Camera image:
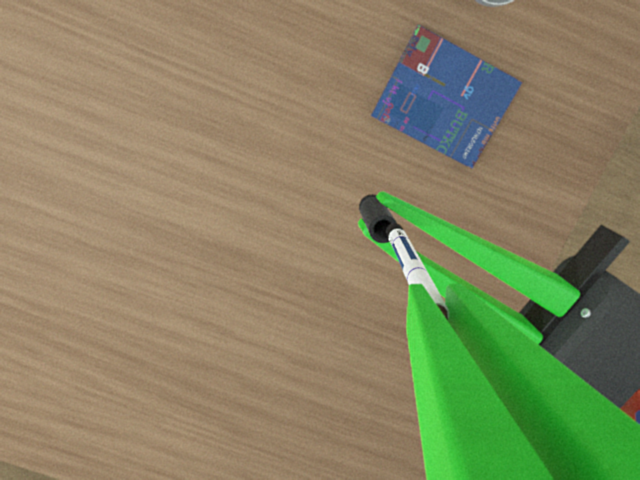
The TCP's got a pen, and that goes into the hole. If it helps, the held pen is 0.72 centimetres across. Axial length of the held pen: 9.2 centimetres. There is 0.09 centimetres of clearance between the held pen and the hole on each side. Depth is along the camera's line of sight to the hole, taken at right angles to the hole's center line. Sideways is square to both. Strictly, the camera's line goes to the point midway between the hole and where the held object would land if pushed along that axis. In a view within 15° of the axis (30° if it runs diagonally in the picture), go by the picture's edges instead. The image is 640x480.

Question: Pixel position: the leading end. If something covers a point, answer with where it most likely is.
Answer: x=394, y=230
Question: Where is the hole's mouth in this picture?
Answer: x=383, y=229
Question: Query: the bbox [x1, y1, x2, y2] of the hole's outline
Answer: [373, 219, 393, 239]
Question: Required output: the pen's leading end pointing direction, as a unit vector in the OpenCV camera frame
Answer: [-0.02, -0.32, 0.95]
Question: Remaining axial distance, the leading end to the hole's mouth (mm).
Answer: 7.0 mm
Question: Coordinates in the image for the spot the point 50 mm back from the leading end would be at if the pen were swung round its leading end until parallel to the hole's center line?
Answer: x=419, y=272
